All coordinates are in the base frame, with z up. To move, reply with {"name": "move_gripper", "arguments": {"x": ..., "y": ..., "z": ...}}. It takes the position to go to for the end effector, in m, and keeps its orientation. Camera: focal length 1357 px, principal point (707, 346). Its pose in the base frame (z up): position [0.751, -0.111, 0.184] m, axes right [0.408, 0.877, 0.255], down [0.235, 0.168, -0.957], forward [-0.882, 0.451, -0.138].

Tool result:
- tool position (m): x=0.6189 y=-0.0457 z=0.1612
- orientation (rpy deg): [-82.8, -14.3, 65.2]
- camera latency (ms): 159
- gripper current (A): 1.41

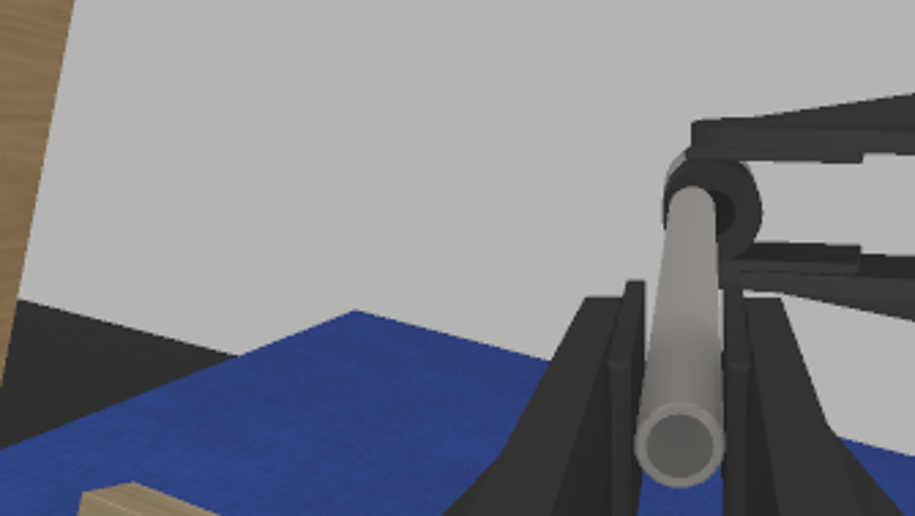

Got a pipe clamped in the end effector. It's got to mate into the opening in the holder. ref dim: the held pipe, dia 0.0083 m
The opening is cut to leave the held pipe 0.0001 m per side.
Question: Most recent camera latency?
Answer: 159 ms
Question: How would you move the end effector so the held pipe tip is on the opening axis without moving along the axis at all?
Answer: {"name": "move_gripper", "arguments": {"x": 0.6204, "y": -0.0421, "z": 0.1611}}
